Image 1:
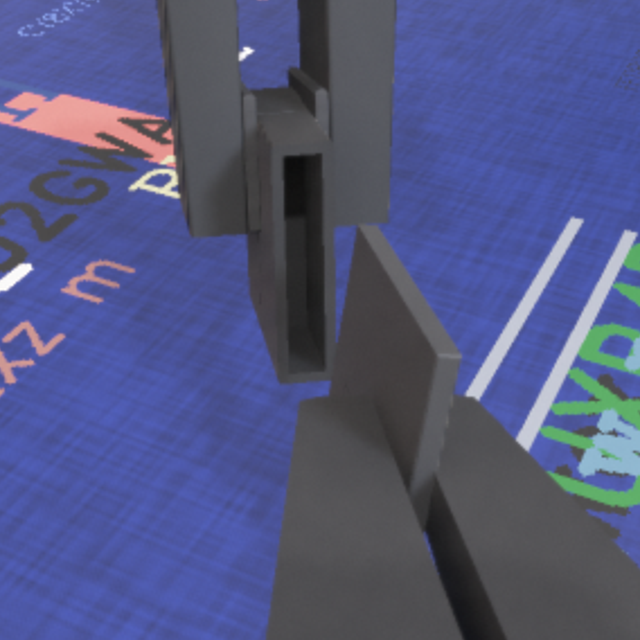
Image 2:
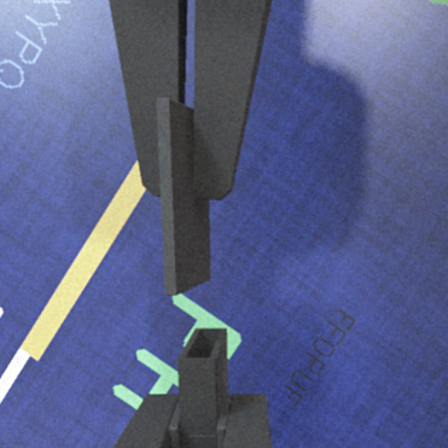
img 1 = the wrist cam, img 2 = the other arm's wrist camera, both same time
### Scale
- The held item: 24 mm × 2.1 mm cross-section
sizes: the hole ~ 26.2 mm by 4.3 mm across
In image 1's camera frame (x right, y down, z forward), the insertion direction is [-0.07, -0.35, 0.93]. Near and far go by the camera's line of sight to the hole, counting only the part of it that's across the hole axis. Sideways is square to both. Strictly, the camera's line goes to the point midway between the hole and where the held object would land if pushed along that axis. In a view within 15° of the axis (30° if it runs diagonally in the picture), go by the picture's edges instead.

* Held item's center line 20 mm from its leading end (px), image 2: (186, 178)
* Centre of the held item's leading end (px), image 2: (190, 287)
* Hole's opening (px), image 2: (204, 342)
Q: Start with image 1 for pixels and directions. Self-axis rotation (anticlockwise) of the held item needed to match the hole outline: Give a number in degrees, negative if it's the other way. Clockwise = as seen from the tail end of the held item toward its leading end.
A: 9.6
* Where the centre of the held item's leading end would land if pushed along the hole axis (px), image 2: (192, 338)
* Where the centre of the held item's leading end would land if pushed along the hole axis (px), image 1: (331, 295)
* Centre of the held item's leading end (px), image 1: (348, 331)
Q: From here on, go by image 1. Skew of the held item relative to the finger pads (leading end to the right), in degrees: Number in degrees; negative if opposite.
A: -2.4
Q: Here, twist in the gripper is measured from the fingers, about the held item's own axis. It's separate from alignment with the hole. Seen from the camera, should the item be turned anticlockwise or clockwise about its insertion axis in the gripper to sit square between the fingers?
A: Anticlockwise
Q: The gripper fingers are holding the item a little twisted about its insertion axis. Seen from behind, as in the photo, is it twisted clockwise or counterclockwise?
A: Clockwise
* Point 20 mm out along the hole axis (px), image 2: (201, 235)
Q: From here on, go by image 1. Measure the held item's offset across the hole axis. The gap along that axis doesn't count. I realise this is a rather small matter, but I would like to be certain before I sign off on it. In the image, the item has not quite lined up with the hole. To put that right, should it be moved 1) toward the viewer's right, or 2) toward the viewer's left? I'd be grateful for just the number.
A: 2
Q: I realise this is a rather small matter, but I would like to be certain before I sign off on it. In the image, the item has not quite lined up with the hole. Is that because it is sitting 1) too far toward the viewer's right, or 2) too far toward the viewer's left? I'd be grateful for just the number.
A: 1
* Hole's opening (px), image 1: (305, 267)
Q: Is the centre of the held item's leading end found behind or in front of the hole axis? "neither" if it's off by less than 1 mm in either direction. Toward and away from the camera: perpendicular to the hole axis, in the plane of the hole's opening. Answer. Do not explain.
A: Behind
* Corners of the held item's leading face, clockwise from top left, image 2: (164, 295), (201, 279), (211, 280), (176, 296)
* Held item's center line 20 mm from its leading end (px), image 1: (390, 419)
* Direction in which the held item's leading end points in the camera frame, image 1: [-0.06, -0.35, 0.93]
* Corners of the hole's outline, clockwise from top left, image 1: (282, 156), (322, 153), (326, 371), (288, 374)
